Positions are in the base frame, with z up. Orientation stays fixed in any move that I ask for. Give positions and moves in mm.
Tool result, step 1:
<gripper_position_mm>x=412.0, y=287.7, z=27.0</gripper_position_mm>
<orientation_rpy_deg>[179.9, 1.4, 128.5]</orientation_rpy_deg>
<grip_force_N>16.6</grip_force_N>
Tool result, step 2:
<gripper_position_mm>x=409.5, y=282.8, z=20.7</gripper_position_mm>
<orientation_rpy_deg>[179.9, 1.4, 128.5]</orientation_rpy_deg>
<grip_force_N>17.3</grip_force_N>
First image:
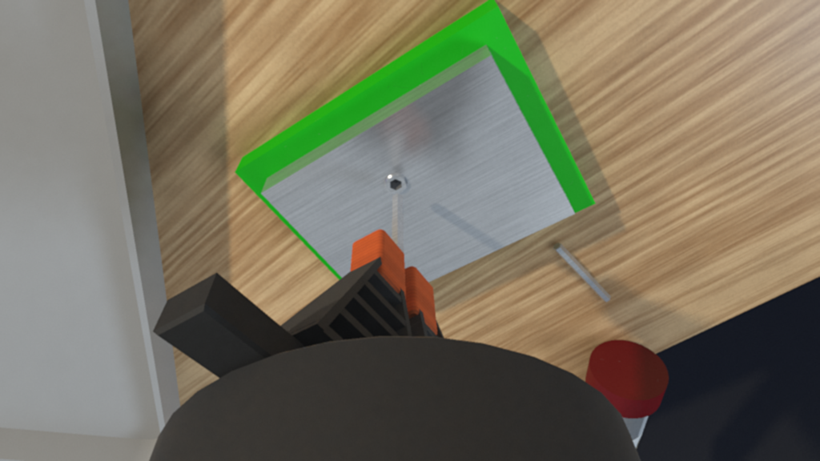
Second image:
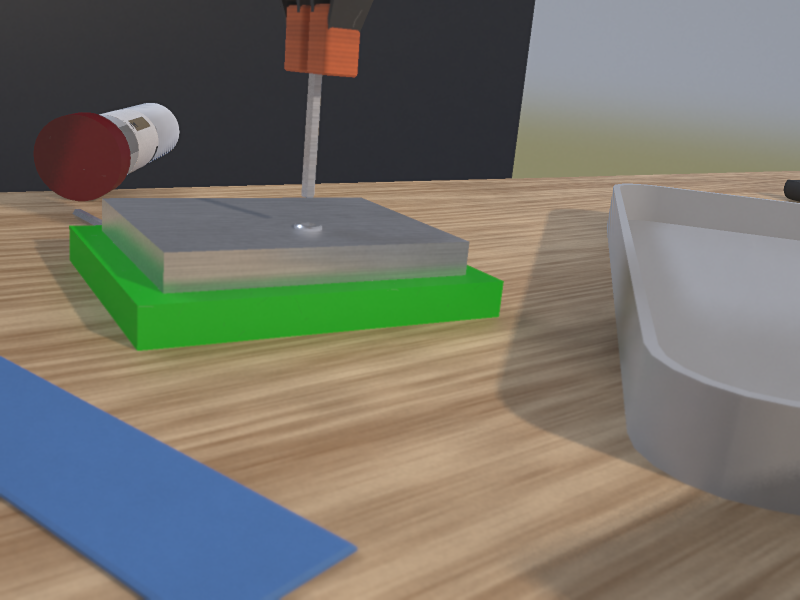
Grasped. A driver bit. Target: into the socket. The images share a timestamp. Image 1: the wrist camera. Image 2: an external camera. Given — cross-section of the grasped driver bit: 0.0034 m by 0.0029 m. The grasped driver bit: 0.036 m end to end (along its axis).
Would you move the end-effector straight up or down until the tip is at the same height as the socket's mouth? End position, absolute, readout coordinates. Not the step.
x=409.5, y=282.8, z=13.9
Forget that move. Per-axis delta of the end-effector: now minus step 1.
x=-2.5, y=-4.9, z=-6.3
